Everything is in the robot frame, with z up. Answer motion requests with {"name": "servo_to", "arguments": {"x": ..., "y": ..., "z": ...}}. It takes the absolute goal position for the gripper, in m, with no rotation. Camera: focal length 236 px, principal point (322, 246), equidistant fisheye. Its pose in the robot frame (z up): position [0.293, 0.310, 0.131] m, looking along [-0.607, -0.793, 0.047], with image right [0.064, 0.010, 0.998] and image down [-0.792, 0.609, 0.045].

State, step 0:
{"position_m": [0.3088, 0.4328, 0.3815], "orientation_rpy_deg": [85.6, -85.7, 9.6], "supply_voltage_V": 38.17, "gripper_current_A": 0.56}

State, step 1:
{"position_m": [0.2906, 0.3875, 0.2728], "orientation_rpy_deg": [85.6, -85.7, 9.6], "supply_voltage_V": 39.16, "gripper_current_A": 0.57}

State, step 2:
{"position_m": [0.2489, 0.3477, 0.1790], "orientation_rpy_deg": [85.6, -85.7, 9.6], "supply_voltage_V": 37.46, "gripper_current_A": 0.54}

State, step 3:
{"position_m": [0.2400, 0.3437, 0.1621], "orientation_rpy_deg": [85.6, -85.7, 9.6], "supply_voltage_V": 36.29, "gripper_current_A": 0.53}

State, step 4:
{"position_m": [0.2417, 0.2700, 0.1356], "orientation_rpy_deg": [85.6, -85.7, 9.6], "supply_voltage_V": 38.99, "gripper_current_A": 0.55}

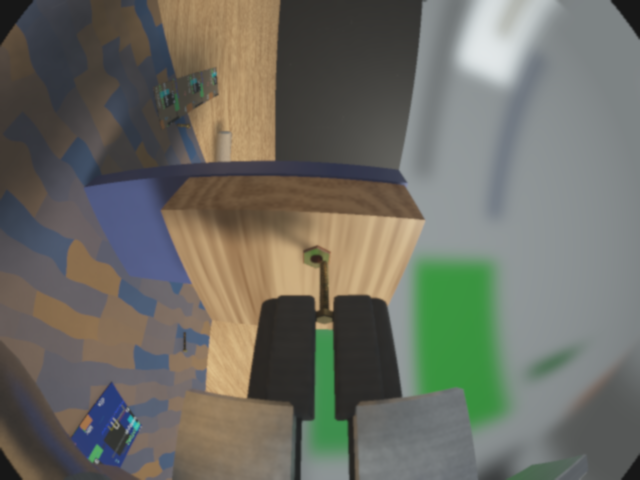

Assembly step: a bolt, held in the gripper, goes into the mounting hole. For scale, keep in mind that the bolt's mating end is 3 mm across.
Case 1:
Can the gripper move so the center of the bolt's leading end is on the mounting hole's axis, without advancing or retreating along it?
{"name": "servo_to", "arguments": {"x": 0.2407, "y": 0.2699, "z": 0.1331}}
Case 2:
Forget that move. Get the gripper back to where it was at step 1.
{"name": "servo_to", "arguments": {"x": 0.2906, "y": 0.3875, "z": 0.2728}}
